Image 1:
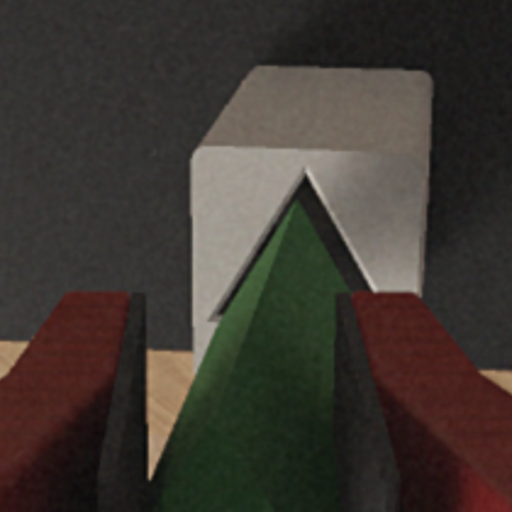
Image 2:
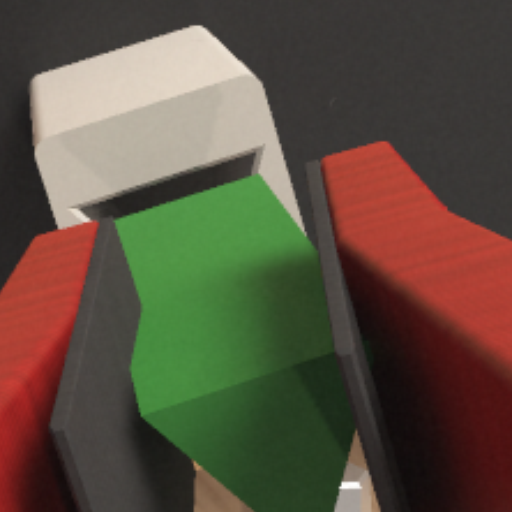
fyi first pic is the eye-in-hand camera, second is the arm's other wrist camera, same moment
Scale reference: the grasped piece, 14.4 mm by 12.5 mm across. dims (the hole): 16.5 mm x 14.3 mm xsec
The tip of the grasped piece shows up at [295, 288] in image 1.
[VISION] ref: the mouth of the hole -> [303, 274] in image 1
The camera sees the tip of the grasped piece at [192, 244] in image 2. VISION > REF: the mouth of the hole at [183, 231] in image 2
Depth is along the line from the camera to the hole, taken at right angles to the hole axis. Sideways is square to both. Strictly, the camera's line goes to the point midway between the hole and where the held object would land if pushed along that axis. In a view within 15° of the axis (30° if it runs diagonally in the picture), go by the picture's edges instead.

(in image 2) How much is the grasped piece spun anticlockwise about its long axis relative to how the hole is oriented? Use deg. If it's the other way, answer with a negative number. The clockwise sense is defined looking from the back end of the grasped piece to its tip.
0
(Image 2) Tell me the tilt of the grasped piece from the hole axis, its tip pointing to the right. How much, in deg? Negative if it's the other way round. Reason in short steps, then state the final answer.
Tip at [192, 244]
30 mm back along its center line: [245, 361]
If it were straight, that would be at [246, 362]
The difference has a component of 0.7 px to the left
At about 15.11 px/mm, that's 0.7 / 15.11 = 0.0 mm
Its back end leans asin(0.0 / 30) = 0° that way
Answer: 0
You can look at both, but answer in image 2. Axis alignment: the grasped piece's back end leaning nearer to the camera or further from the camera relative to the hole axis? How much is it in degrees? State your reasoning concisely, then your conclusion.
Tip at [192, 244]
30 mm back along its center line: [245, 361]
If it were straight, that would be at [246, 362]
The difference has a component of 1.0 px nearer to the camera
At about 14.21 px/mm, that's 1.0 / 14.21 = 0.1 mm
Its back end leans asin(0.1 / 30) = 0° that way
Answer: 0°
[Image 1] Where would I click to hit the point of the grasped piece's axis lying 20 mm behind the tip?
[266, 380]
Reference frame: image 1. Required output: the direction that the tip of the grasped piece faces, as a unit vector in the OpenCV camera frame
[0.16, -0.33, 0.93]
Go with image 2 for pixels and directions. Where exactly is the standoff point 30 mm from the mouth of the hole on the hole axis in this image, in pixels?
[232, 340]
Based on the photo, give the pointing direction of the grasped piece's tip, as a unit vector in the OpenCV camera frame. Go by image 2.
[-0.14, -0.20, 0.97]
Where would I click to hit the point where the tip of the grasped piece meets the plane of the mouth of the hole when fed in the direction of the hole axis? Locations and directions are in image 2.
[187, 232]
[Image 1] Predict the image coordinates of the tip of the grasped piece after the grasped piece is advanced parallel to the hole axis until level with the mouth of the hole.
[301, 272]
